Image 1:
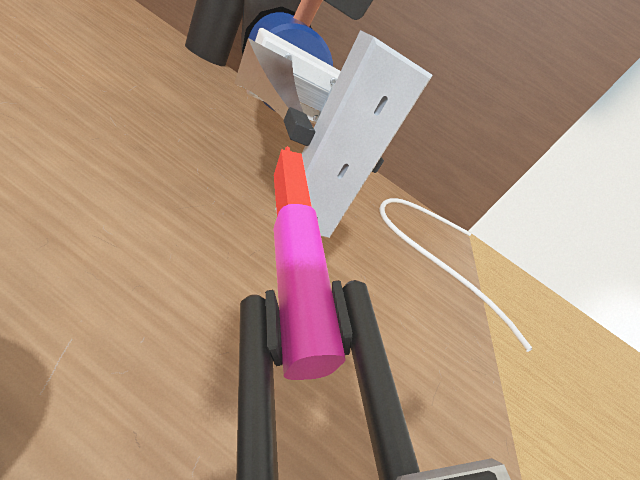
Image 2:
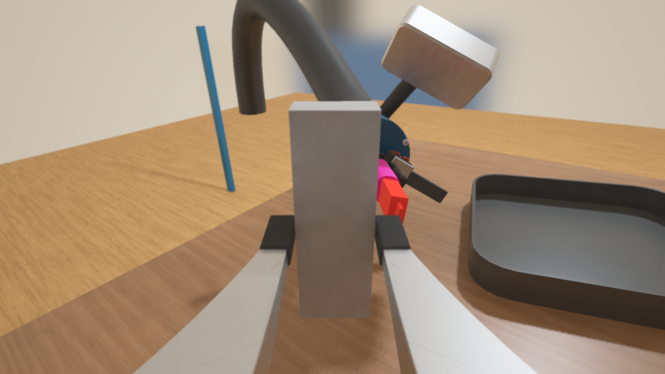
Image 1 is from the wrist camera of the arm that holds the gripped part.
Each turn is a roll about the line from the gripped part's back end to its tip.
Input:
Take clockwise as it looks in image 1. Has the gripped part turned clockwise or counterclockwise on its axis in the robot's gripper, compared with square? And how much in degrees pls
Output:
Clockwise, 22°
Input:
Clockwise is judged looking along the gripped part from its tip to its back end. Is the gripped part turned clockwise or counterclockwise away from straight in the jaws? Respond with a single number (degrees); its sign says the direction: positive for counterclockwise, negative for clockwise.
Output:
+22
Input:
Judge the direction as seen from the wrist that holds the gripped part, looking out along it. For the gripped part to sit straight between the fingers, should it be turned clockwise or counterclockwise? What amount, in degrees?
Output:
Counterclockwise, 22°
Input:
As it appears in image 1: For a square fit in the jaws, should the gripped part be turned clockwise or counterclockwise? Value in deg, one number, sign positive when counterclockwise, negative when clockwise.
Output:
+22
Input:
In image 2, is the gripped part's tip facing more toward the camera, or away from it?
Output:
Toward
